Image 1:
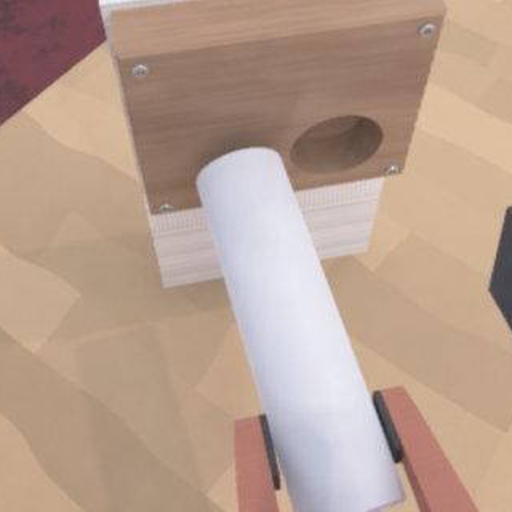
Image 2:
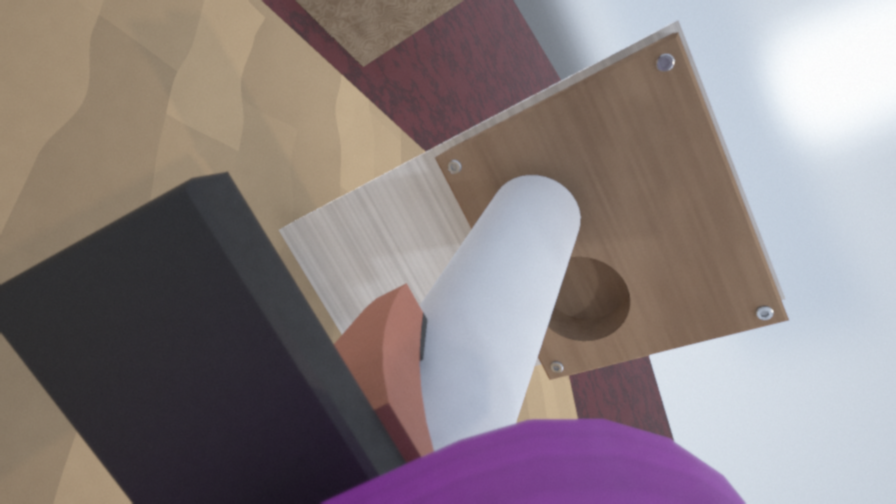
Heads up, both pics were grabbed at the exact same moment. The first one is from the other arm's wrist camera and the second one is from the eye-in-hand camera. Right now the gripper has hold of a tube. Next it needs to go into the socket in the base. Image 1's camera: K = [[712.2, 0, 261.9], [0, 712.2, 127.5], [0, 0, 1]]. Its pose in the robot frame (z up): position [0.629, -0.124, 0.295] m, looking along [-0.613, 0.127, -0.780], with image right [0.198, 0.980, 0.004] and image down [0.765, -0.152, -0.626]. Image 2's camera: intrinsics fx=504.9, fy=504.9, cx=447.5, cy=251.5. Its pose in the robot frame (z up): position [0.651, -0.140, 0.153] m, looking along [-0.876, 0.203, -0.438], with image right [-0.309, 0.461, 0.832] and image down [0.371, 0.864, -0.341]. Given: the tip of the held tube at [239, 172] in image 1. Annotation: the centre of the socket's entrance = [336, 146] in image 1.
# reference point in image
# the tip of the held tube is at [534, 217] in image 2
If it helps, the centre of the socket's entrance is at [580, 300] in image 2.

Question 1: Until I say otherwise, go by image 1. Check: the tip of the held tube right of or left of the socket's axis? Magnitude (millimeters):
32.3 mm left
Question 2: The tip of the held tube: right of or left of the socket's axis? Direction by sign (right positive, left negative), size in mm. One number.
-32.3
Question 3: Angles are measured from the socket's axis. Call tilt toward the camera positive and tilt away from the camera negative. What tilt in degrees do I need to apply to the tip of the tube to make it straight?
-8°
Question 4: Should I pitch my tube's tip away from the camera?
Yes.
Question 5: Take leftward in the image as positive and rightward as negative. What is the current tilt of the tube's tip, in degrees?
5°
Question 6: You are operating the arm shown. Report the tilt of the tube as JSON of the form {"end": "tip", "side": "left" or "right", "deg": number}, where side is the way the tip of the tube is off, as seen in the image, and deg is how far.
{"end": "tip", "side": "left", "deg": 5}
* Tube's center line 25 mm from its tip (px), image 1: [262, 243]
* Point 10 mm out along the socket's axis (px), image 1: [344, 171]
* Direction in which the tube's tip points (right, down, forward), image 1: [-0.30, -0.81, 0.50]
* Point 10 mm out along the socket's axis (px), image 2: [577, 314]
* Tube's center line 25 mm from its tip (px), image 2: [514, 257]
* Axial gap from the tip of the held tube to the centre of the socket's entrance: 3.3 mm
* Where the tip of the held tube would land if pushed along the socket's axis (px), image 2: [536, 213]
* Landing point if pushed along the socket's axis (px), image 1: [237, 164]
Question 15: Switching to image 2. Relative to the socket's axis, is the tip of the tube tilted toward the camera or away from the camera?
Toward
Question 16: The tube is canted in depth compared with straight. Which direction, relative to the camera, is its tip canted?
Toward the camera
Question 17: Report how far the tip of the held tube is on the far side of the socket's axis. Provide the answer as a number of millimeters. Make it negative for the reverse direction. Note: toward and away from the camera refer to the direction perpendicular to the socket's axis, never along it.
-24.8
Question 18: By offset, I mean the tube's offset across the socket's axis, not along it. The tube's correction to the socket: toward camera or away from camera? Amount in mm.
Away from camera, 24.8 mm.
